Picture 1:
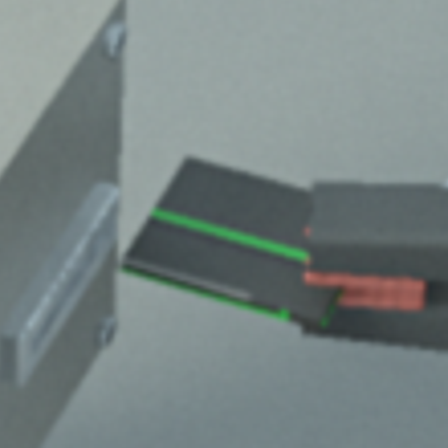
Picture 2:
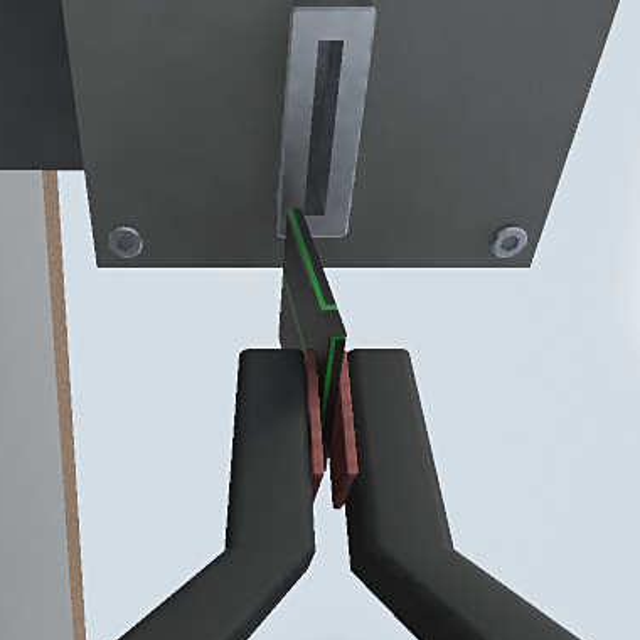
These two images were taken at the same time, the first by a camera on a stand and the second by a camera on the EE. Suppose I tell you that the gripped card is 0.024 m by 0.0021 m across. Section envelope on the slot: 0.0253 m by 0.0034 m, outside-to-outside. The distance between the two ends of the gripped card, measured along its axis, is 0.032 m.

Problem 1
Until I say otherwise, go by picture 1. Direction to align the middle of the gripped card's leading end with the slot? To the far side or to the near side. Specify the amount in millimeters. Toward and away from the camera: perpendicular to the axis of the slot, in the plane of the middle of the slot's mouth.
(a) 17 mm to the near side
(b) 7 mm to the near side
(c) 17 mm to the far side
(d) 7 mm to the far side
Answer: a
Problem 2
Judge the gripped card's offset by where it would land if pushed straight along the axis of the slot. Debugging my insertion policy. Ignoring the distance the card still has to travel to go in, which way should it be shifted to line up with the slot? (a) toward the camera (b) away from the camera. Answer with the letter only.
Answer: a
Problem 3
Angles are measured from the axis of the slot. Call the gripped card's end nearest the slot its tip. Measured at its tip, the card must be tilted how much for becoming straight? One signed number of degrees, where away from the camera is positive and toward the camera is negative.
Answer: -4°
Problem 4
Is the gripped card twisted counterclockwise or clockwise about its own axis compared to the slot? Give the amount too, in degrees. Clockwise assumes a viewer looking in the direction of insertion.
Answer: 0 degrees
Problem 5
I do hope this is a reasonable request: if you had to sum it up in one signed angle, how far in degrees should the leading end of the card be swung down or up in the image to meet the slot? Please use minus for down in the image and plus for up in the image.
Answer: +3°
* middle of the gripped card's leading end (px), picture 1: [152, 212]
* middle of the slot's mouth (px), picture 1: [71, 287]
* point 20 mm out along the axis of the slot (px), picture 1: [197, 334]
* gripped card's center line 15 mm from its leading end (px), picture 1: [245, 239]
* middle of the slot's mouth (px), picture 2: [321, 135]
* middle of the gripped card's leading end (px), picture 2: [288, 276]
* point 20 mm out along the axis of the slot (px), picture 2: [339, 197]
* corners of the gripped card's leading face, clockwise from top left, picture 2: [287, 207], [300, 207], [290, 335], [278, 336]
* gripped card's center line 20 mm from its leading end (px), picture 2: [311, 352]
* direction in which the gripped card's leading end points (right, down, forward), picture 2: [-0.09, -0.67, 0.74]
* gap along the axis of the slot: 3 mm
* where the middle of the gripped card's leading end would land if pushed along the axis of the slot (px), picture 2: [287, 266]
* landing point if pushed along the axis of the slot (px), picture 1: [134, 205]
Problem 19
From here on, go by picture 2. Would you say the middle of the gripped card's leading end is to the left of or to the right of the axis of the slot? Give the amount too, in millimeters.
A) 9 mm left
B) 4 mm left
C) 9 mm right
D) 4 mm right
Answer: A
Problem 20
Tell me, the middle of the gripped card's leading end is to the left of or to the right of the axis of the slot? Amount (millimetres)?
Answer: 9 mm left
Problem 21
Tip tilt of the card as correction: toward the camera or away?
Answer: As correction, the tip should be tilted 2° away from the camera.
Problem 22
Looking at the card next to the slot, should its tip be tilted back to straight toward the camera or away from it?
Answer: Its tip should be tilted back away from the camera.
